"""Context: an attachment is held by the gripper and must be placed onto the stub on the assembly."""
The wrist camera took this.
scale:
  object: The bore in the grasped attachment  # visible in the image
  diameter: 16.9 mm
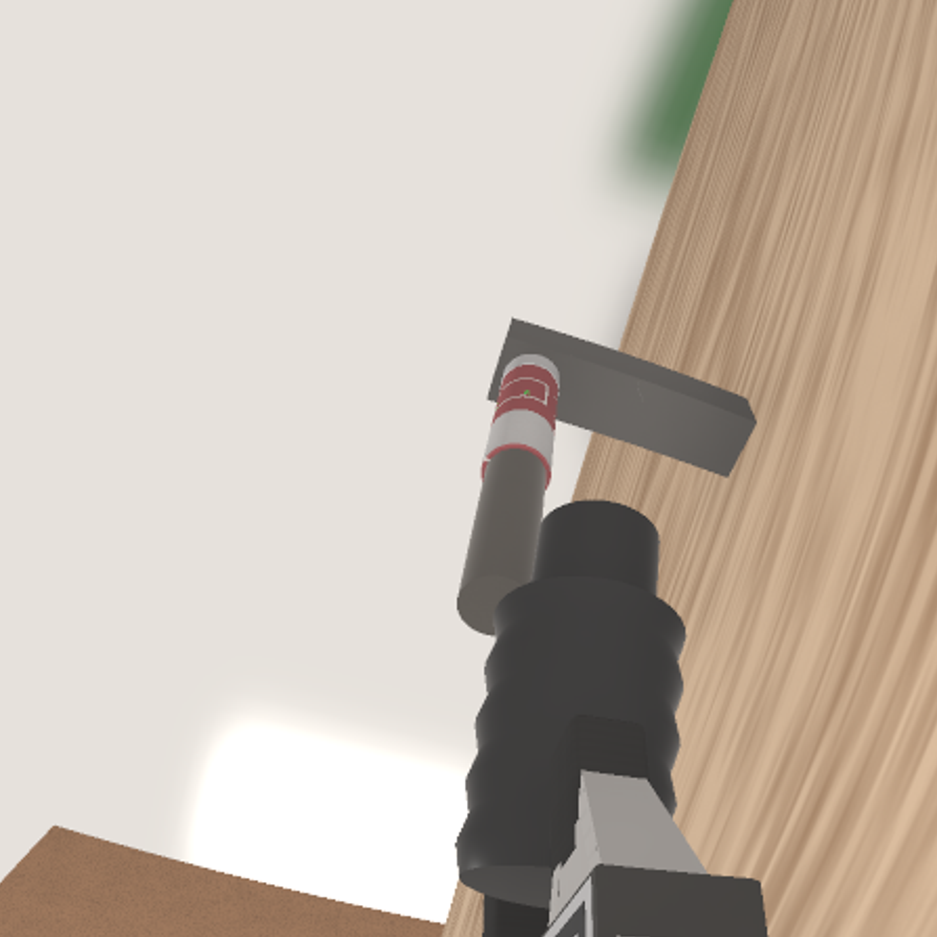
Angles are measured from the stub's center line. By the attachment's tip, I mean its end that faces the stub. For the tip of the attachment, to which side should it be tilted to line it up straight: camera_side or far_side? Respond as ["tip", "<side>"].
["tip", "far_side"]

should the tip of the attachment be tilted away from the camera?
yes

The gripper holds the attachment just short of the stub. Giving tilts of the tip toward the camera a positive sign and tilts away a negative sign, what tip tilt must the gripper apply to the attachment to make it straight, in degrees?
-20°

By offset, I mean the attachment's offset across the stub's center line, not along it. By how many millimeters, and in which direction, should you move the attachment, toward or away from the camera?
26.7 mm away from the camera

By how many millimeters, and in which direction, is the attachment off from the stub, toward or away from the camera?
26.7 mm toward the camera

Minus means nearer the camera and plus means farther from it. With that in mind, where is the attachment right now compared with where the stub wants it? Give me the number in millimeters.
-26.7 mm

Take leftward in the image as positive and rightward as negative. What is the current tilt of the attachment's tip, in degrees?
-3°

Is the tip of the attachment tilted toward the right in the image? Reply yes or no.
yes

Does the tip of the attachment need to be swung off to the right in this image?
No.

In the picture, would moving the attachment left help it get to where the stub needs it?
Yes
